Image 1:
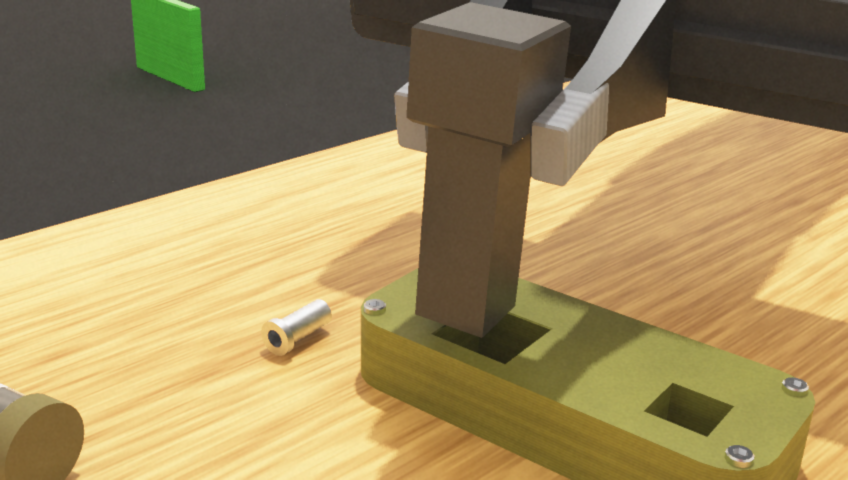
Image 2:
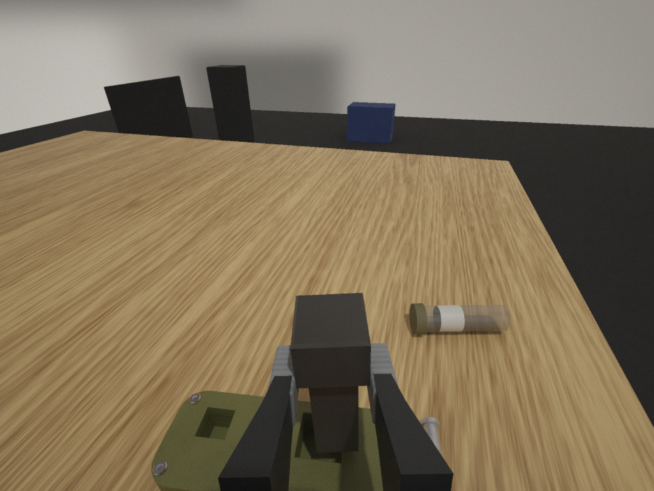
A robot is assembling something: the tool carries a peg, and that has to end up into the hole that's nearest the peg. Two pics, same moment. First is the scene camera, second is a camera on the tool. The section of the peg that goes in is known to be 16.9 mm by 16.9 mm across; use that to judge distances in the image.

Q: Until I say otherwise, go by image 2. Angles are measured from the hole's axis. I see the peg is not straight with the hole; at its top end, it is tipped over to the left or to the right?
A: It is tipped to the left.
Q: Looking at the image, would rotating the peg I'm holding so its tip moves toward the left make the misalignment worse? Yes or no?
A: No
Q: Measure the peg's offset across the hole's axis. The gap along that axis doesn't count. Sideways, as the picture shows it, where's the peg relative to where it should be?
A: Too far right
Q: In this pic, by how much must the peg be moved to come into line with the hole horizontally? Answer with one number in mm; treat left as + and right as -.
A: +6.9 mm
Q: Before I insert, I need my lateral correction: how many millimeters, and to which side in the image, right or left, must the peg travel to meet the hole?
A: 6.9 mm, left
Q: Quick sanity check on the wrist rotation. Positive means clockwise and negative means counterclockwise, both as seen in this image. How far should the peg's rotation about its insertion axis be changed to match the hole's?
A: 8°
